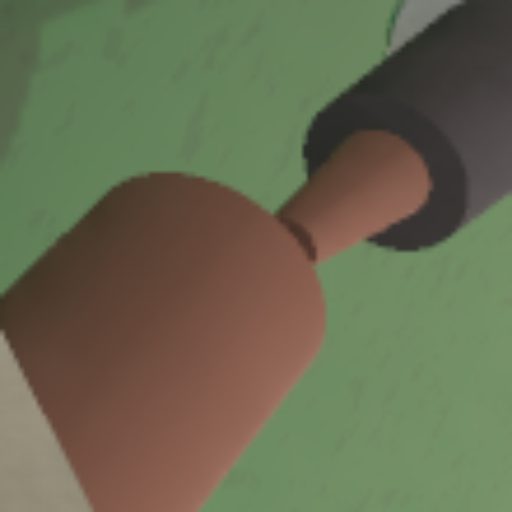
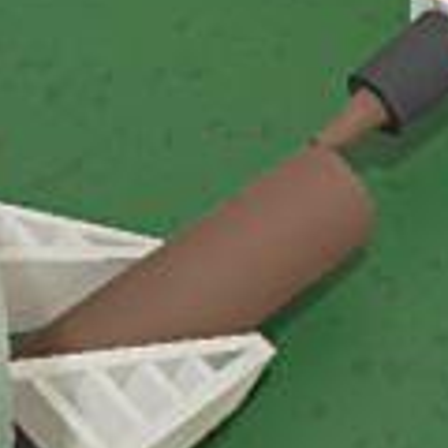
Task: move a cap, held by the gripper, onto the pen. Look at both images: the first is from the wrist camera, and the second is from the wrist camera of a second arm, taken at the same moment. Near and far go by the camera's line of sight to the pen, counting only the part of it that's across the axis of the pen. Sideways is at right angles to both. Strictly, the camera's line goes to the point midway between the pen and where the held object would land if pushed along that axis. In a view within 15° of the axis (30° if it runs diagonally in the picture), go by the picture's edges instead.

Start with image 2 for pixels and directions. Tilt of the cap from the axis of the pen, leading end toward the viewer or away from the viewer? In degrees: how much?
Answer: 8.0° away
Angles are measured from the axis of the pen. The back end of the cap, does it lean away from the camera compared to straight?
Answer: No
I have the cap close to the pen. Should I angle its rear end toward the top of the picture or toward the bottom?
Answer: Bottom
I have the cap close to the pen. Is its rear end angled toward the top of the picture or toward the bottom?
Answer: Top
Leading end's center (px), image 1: (201,280)
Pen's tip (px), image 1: (288,244)
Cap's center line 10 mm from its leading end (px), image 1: (107,387)
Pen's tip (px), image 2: (318,149)
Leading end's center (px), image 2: (336,191)
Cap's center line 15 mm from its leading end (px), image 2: (238,263)
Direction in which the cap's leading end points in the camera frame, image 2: [0.70, -0.47, 0.54]
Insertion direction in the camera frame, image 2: [0.71, -0.56, 0.42]
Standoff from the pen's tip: 0.0011 m
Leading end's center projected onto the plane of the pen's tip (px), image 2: (343,185)
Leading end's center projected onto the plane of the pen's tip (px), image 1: (214,271)
